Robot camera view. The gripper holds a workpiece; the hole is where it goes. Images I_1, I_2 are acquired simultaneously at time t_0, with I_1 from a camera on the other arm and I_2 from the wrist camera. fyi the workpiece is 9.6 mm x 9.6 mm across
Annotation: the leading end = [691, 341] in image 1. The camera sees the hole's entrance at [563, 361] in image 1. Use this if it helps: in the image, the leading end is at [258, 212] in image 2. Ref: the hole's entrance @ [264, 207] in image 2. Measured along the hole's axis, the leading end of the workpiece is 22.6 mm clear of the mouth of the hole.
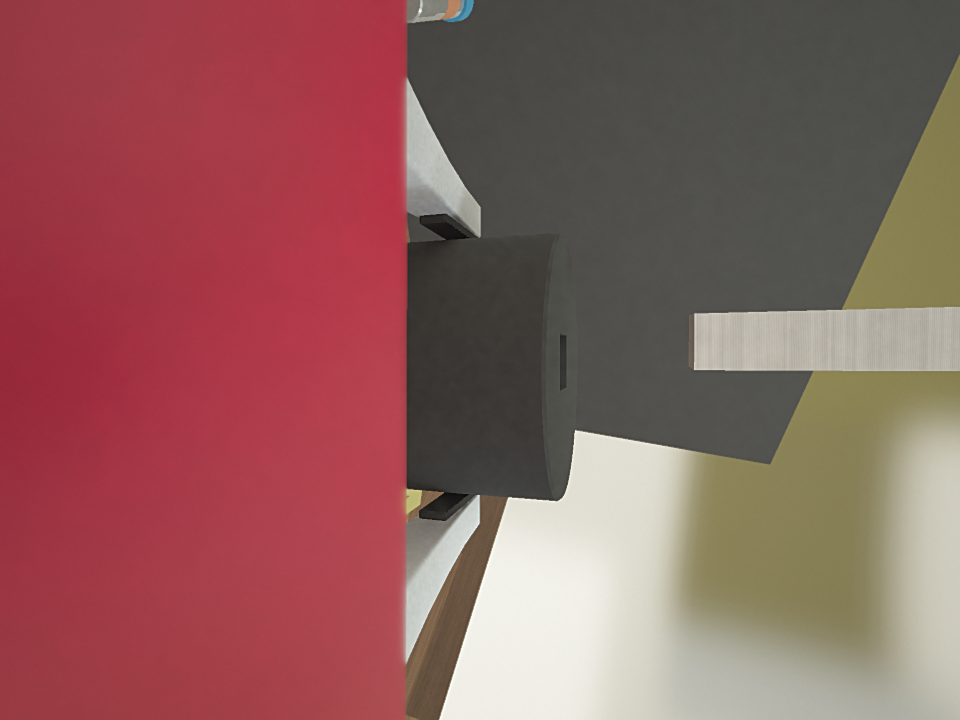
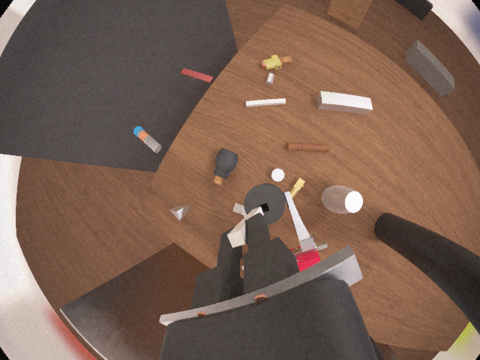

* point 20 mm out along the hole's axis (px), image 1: [676, 362]
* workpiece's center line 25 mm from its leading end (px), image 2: [254, 217]
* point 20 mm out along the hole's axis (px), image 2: [261, 211]
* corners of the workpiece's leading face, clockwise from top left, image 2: [252, 209], [260, 206], [263, 214], [255, 217]
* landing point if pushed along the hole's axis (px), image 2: [261, 208]
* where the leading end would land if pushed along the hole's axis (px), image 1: [563, 341]
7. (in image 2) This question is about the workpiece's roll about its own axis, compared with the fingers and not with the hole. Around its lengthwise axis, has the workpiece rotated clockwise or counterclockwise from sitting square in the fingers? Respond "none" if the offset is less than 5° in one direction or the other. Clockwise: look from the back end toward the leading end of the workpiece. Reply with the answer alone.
clockwise
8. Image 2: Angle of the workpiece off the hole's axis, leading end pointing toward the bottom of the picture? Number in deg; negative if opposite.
-1
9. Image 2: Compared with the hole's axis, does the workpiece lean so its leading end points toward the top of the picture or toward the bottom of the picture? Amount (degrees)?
1° up
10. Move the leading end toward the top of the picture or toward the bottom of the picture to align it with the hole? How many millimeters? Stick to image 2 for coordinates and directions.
0.8 mm up
